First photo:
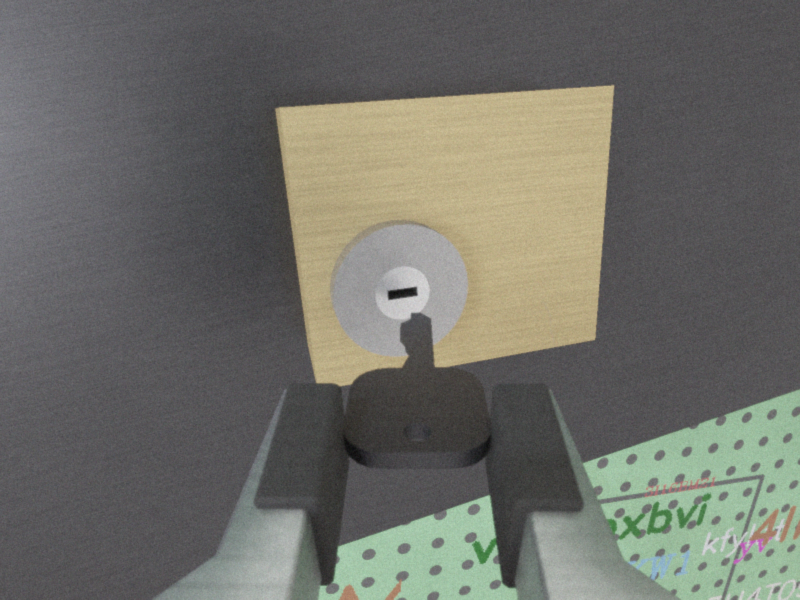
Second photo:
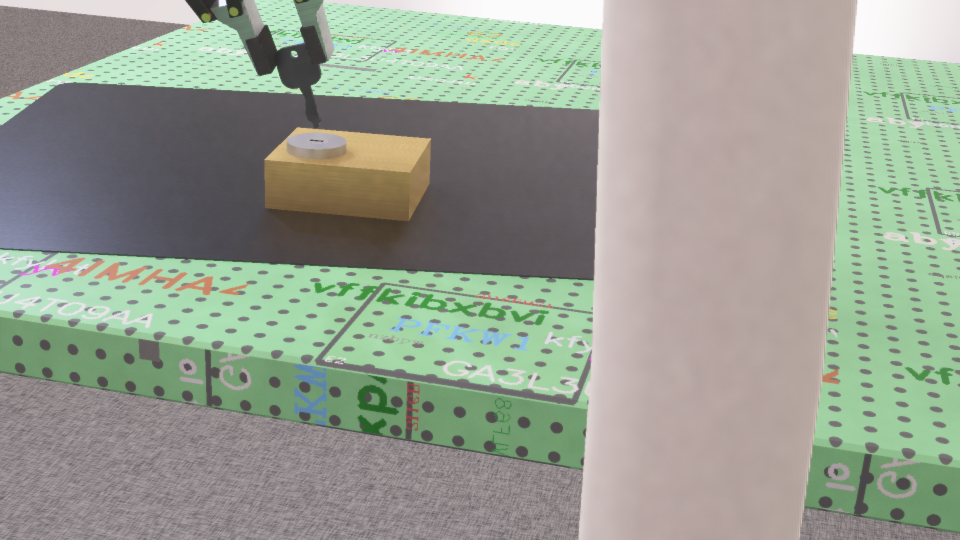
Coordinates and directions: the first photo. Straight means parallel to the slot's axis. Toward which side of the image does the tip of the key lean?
Right
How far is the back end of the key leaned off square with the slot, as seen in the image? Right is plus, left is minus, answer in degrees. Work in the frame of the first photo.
-15.6°
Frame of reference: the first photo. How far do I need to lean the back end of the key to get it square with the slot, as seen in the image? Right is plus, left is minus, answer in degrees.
15.6°
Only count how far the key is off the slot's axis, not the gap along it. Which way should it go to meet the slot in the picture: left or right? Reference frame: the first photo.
Left
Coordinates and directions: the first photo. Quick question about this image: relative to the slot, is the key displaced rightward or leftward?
It's displaced rightward.
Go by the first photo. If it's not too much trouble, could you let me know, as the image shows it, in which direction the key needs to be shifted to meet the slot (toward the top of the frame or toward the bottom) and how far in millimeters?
Toward the top of the frame, 2.7 mm
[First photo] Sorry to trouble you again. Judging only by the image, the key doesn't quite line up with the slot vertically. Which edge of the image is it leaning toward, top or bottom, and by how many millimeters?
Bottom, 2.7 mm
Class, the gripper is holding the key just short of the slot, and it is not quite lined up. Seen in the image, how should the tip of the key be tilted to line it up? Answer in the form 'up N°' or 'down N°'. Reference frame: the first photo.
down 4.9°
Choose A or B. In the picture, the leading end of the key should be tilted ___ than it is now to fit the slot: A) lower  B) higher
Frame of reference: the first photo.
A
